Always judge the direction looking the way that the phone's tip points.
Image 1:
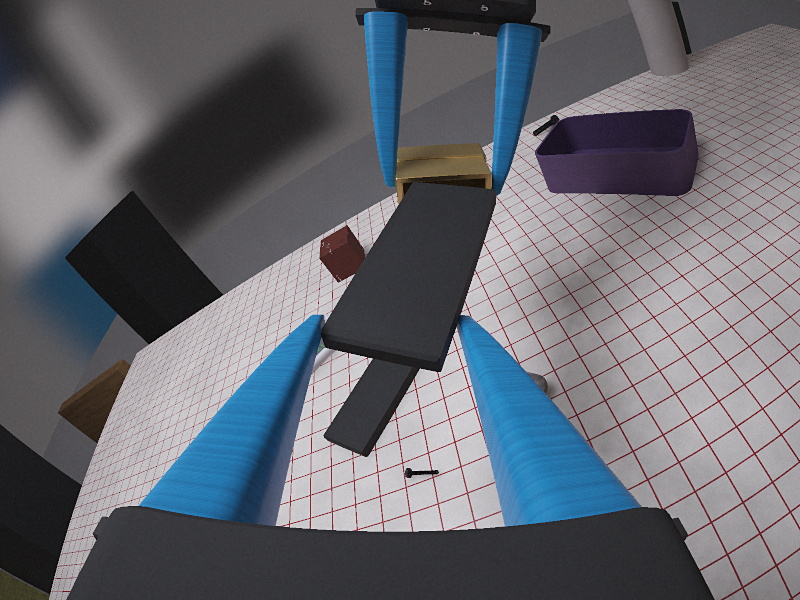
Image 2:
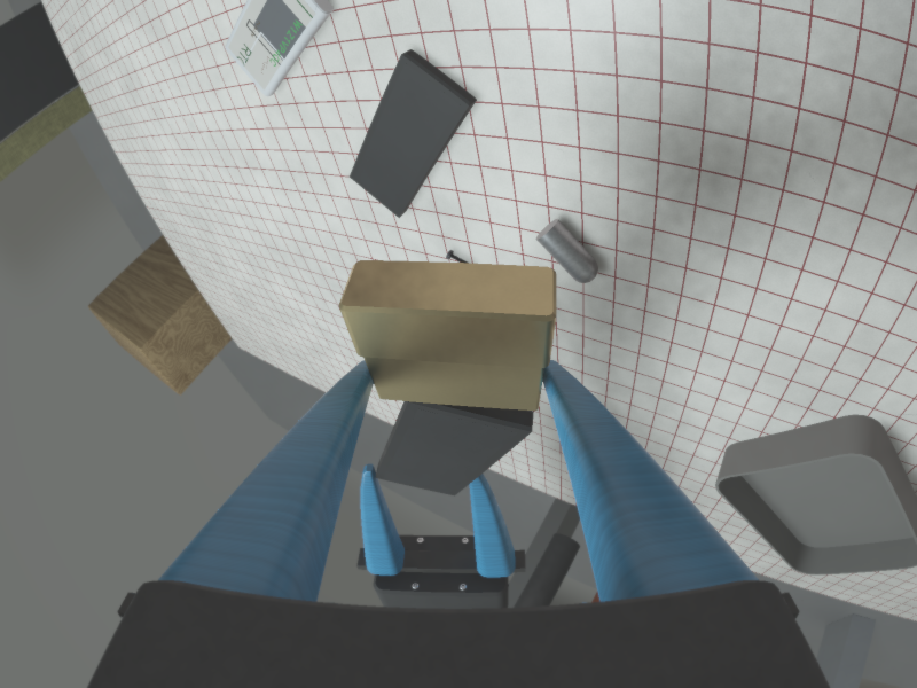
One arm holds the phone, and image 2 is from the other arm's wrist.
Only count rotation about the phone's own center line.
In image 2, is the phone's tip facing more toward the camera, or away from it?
Toward

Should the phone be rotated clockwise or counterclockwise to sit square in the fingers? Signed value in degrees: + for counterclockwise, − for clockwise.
-8

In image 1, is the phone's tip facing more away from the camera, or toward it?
Away

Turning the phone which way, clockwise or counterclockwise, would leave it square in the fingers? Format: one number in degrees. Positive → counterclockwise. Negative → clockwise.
-8
